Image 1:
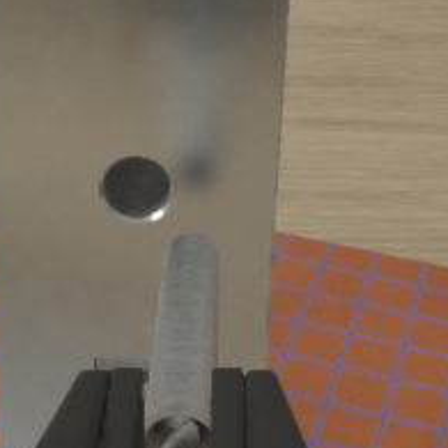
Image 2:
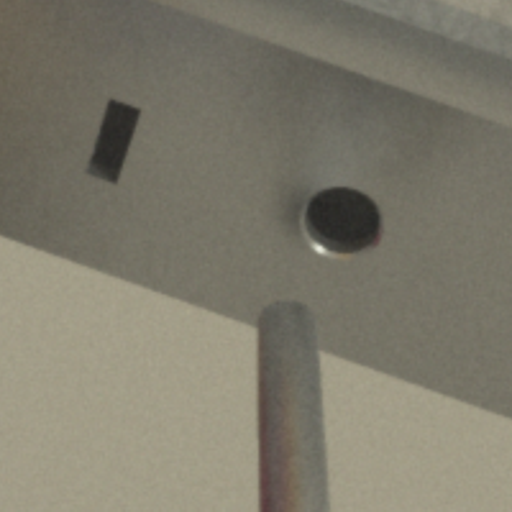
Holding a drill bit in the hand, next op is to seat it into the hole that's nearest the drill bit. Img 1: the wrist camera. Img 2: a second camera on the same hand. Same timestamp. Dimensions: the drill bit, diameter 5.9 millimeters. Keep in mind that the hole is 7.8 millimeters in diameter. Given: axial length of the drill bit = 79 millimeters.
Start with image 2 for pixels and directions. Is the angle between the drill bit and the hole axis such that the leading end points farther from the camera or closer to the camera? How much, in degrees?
Closer, 1 degree

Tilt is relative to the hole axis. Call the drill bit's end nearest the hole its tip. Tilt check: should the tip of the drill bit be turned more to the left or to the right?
right

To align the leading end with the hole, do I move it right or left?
Right

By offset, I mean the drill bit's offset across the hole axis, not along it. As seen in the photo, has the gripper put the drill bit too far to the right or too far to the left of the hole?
It has put it too far to the left.

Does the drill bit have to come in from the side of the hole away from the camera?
Yes

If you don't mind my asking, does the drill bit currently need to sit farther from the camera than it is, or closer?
closer
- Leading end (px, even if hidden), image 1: (192, 256)
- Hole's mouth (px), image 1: (136, 190)
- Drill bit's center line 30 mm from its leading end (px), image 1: (181, 415)
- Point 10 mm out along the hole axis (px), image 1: (129, 237)
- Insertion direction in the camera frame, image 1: [0.00, -0.33, 0.94]
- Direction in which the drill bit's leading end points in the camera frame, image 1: [0.00, -0.19, 0.98]
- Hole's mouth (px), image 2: (341, 223)
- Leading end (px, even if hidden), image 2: (286, 320)
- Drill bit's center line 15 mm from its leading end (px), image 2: (291, 437)
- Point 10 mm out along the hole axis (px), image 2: (334, 283)
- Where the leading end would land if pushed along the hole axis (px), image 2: (296, 265)
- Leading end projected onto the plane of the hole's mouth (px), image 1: (194, 213)
